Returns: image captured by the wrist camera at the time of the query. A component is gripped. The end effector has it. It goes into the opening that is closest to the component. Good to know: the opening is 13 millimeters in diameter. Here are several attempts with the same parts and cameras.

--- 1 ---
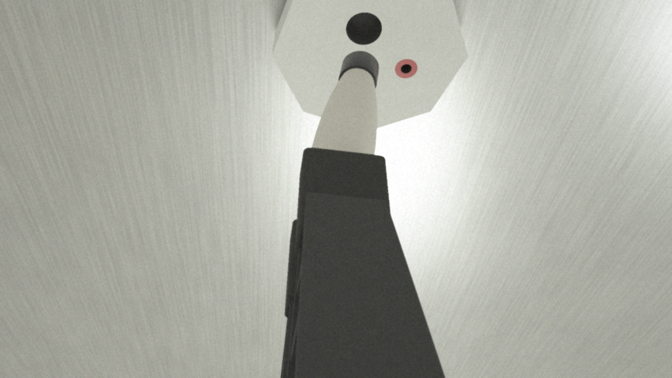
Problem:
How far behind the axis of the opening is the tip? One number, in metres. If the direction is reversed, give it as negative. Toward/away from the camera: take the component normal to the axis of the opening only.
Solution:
-0.0005
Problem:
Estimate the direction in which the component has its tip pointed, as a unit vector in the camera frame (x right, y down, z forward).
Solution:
[0.14, -0.69, 0.71]

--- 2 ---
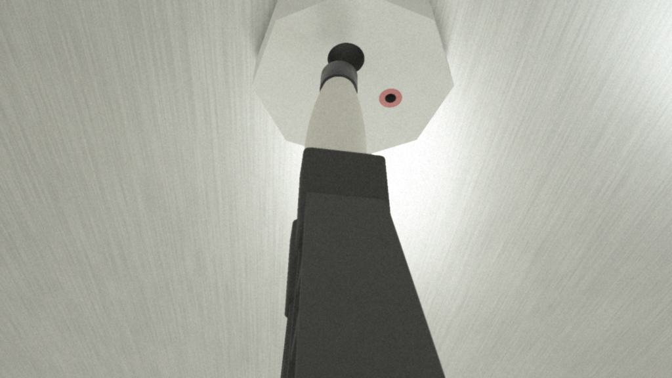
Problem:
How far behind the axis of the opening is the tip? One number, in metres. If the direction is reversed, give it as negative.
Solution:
-0.0006
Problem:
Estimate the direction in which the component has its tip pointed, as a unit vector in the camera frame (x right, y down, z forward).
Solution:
[0.03, -0.65, 0.76]

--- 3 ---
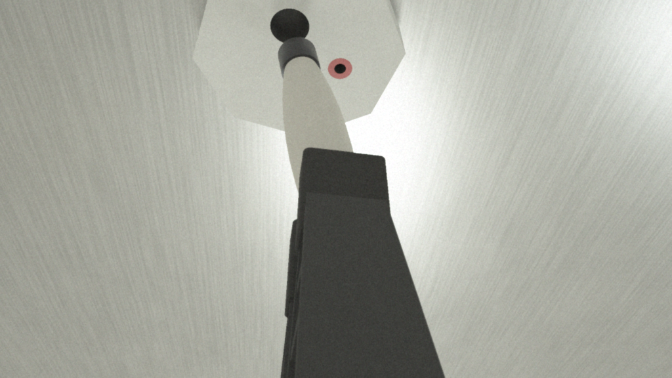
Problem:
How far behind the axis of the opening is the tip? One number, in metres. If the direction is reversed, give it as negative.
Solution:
+0.0026
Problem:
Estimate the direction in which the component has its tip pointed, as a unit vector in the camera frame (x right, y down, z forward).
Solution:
[-0.19, -0.75, 0.64]
